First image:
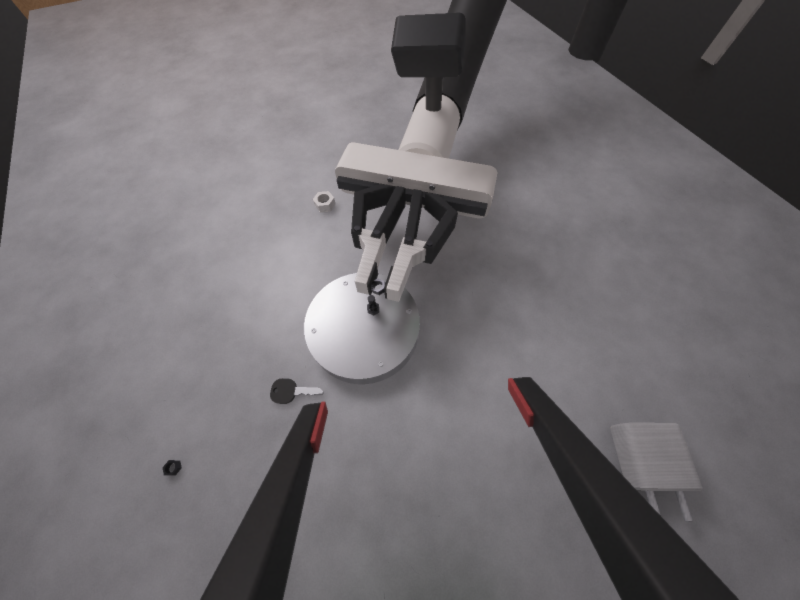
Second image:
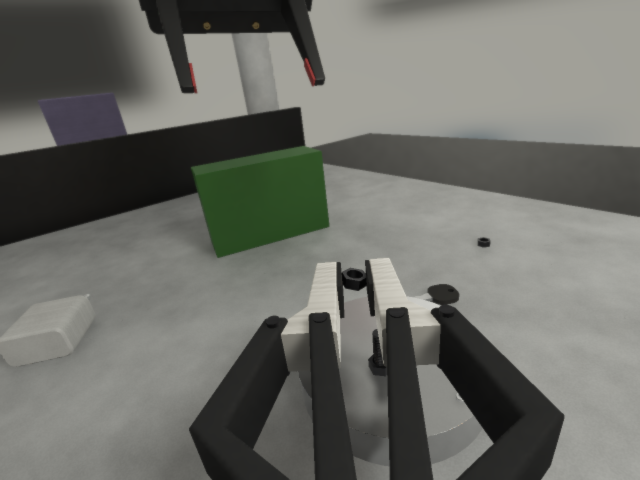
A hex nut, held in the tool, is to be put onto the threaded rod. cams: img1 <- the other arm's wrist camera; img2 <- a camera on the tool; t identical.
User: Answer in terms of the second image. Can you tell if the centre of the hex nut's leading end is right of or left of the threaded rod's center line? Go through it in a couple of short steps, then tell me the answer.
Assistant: Lower end at (353, 284), threaded rod at (378, 332)
Gap along the axis ≈ 24.3 mm
Pushed straight on, it lands at (357, 329)
Its miss has a component of 21.3 px left
Scale that way ≈ 2.23 px/mm
Offset = 21.3 / 2.23 = 9.6 mm
Final answer: Left
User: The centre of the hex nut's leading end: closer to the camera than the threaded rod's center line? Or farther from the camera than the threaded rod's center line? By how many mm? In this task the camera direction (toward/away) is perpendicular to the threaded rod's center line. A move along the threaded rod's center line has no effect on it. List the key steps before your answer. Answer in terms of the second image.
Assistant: The second image: lower end at (353, 284), threaded rod at (378, 332)
The first image: lower end at (379, 288), threaded rod at (371, 298)
Let g be the gap along the axis, d the offset away from the second image's camera, and s the offset to the right in the second image
s ≈ -9.6 mm
In the second image it looks 20.0 mm out along the axis: 0.76 g + 0.65 d + 0.03 s = 20.0
In the first image it looks 5.1 mm out along the axis: 0.47 g - 0.77 d + 0.44 s = 5.1
Solving: g = 24.3 mm, d = 2.7 mm
Final answer: Farther, 2.7 mm
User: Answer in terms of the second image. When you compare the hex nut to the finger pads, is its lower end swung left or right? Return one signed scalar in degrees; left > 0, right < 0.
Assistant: 10
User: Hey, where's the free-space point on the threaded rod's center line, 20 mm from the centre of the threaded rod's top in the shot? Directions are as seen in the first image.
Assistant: (368, 285)
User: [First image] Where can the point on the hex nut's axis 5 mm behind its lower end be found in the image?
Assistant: (377, 285)
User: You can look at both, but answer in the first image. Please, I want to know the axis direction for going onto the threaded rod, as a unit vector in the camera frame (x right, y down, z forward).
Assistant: [0.01, 0.46, 0.89]
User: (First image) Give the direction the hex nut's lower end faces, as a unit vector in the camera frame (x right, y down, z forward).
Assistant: [0.18, 0.49, 0.85]
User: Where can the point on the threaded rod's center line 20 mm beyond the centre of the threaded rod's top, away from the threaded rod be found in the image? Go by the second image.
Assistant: (376, 295)
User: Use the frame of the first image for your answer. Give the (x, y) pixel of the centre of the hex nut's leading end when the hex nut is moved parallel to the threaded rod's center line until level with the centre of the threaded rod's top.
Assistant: (381, 304)
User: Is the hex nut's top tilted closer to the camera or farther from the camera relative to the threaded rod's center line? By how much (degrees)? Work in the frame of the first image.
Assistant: Farther, 4°
